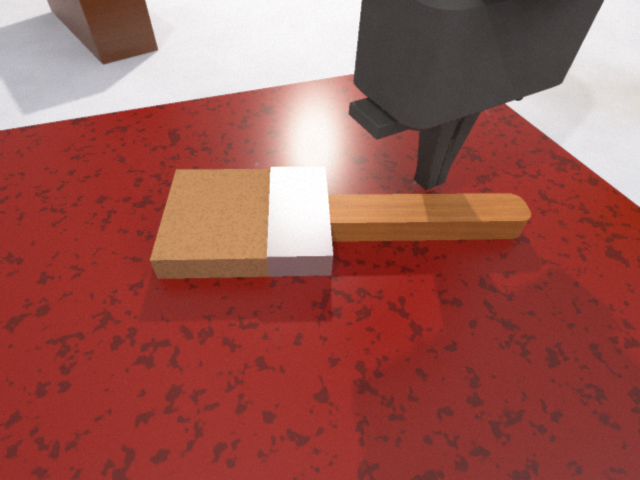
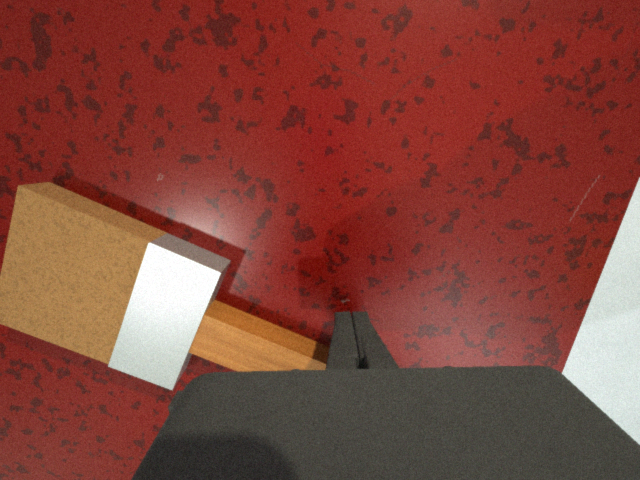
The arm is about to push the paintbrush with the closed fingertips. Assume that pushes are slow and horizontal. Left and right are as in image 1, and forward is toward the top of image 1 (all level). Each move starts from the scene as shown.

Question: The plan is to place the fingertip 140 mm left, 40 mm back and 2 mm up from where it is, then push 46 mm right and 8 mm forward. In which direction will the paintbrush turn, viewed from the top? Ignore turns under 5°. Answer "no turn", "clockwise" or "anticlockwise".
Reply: no turn

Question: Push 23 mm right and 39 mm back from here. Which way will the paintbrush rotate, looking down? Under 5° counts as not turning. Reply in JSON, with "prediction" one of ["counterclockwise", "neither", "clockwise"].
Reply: {"prediction": "clockwise"}

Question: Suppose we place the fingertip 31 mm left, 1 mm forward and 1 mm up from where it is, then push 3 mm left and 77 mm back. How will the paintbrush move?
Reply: It slides, and turns clockwise by about 45° (seen from above).

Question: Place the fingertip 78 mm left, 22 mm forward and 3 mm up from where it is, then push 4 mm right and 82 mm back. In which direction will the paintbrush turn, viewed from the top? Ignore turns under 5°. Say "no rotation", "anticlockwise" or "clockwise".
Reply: anticlockwise

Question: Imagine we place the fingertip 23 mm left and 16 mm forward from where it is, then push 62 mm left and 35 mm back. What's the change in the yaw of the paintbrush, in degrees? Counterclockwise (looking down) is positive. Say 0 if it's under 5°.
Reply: 23

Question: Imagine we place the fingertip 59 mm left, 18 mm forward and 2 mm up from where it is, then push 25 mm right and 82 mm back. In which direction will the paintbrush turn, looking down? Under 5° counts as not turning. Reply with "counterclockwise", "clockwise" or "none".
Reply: clockwise

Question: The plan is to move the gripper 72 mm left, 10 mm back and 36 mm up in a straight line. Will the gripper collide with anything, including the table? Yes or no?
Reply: No

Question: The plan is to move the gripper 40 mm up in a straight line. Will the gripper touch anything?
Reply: No

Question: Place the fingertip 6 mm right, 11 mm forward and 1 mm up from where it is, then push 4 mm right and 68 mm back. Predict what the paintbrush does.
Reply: It slides, and turns clockwise by about 25° (seen from above).

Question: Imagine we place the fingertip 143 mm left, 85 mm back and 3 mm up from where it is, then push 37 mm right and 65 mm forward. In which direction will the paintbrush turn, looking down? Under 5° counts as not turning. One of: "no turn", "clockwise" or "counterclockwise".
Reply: clockwise

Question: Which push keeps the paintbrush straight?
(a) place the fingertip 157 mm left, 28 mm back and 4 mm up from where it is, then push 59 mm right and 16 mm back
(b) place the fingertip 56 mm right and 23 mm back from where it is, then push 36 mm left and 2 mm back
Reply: (b)

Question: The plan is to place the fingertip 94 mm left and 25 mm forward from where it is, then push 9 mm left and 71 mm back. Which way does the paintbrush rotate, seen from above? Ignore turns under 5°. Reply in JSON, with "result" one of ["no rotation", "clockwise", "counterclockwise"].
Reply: {"result": "counterclockwise"}

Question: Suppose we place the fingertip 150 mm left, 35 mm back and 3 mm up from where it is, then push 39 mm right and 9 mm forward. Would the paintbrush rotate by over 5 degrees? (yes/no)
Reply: no
